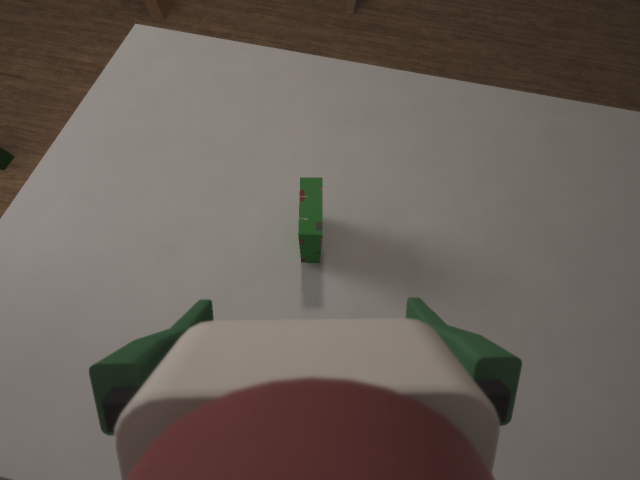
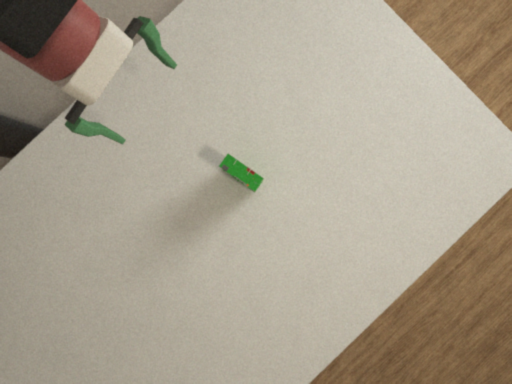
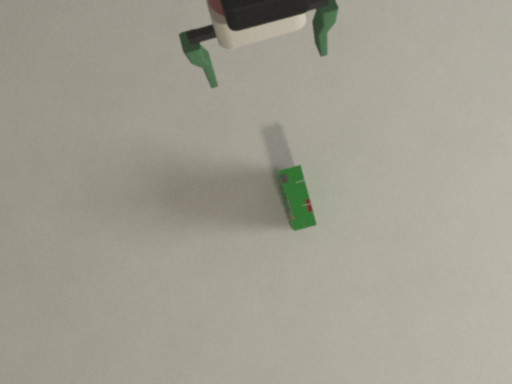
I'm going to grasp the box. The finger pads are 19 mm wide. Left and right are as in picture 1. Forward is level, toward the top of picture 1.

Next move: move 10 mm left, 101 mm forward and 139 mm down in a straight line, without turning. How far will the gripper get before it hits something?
All the way
